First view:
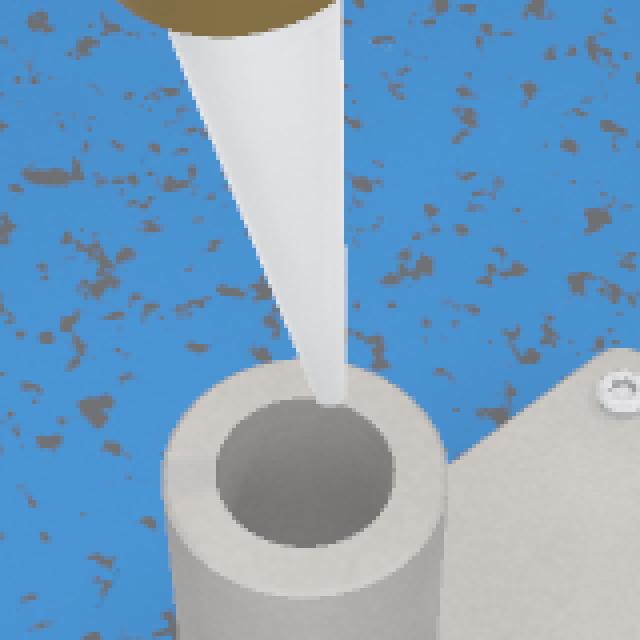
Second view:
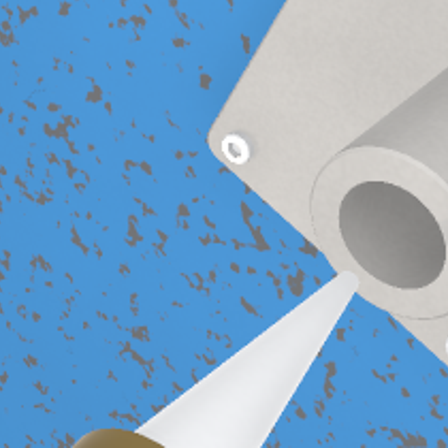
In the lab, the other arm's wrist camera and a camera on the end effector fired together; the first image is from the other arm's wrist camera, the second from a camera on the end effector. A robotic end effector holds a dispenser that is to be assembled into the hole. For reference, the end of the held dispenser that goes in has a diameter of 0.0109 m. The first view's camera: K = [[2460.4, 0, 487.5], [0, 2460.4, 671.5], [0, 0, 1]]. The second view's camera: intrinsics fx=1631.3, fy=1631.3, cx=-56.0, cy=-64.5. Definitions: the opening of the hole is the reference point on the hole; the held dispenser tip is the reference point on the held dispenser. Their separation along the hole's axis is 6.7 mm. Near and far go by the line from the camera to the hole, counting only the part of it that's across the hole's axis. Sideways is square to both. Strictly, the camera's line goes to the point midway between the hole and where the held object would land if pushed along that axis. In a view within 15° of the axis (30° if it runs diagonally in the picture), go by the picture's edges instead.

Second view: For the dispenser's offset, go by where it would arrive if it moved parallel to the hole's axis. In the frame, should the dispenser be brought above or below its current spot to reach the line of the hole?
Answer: Above
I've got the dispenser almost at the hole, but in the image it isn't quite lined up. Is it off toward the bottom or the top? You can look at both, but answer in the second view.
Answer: bottom
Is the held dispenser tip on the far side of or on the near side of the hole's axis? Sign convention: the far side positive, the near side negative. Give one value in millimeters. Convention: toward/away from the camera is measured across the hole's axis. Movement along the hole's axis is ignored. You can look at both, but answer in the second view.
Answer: 2.5
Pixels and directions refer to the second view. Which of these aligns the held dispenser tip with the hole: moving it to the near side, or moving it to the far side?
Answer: near side
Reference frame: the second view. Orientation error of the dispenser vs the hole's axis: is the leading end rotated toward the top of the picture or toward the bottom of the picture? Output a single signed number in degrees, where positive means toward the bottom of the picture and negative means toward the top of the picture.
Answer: -4
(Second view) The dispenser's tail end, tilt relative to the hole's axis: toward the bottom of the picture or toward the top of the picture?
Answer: down
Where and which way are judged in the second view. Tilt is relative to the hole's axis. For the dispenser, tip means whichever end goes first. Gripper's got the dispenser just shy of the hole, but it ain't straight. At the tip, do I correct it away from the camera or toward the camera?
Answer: Toward
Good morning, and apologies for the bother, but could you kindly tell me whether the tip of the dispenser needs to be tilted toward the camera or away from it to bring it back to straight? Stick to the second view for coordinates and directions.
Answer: Toward
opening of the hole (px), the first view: [305, 471]
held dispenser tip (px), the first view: [330, 393]
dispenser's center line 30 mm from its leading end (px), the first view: [269, 85]
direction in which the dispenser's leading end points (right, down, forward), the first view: [0.06, 0.49, 0.87]
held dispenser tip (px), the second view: [349, 280]
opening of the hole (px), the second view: [391, 235]
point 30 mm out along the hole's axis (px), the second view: [230, 376]
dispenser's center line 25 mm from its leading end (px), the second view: [236, 405]
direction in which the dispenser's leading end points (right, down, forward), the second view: [0.60, -0.31, 0.74]
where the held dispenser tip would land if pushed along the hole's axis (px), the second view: [381, 251]
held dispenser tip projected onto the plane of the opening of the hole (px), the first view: [330, 449]
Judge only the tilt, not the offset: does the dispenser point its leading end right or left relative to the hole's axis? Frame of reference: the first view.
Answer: right
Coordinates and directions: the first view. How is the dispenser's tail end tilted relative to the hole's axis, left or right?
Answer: left
